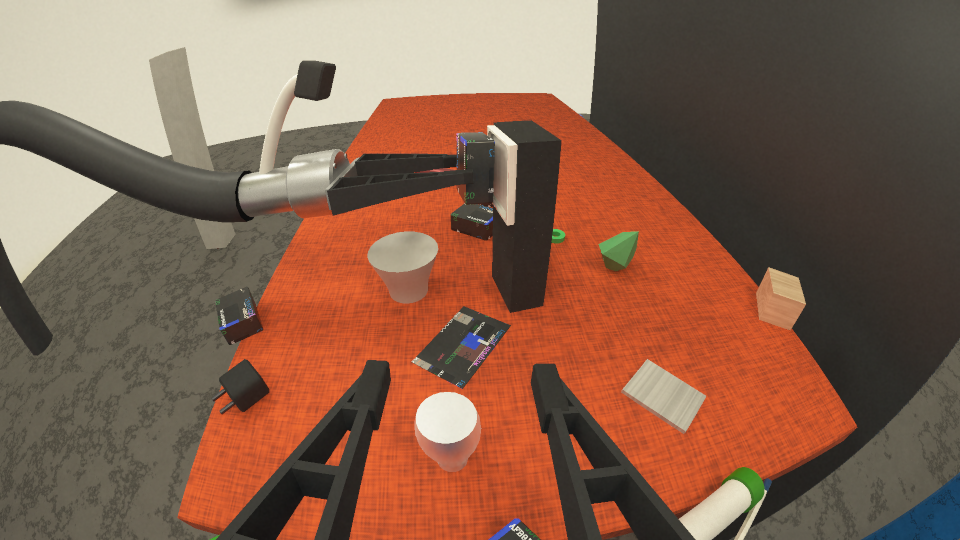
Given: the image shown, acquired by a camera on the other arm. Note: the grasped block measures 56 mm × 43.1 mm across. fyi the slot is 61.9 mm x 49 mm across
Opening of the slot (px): (496, 173)
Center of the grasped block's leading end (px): (487, 166)
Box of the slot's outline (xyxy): [488, 131, 507, 218]
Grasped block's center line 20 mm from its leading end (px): (465, 167)
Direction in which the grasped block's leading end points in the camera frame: [0.98, -0.10, 0.20]
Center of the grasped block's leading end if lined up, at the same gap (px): (493, 174)
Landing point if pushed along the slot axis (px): (490, 166)
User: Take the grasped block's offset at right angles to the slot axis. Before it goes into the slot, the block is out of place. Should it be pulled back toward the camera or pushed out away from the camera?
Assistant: Pulled back
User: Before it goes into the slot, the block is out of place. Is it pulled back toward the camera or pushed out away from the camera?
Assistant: Pushed out
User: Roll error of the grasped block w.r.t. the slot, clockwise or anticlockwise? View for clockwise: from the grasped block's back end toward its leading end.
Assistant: Anticlockwise
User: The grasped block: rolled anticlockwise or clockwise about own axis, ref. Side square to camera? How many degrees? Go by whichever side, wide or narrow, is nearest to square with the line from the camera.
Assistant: Clockwise, 15.3°
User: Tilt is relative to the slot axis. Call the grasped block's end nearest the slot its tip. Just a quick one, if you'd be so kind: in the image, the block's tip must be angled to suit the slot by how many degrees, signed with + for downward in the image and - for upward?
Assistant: -3.6°
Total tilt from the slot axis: 3.6°
